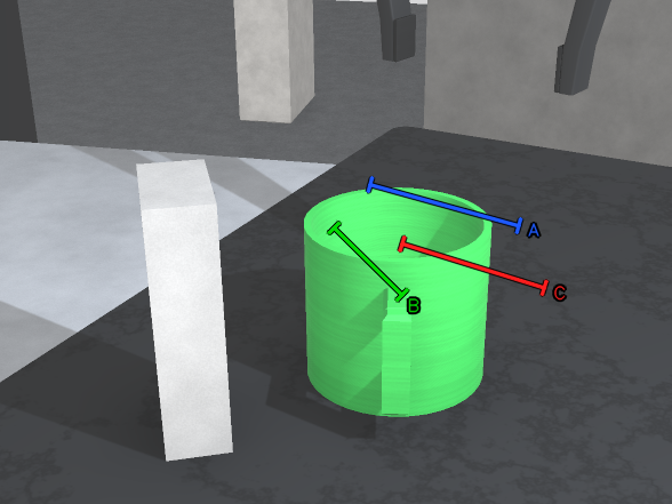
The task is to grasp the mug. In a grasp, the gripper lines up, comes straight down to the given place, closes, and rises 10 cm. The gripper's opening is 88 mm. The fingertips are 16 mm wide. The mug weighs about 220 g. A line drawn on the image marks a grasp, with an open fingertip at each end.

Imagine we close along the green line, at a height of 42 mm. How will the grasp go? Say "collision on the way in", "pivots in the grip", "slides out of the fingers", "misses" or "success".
success
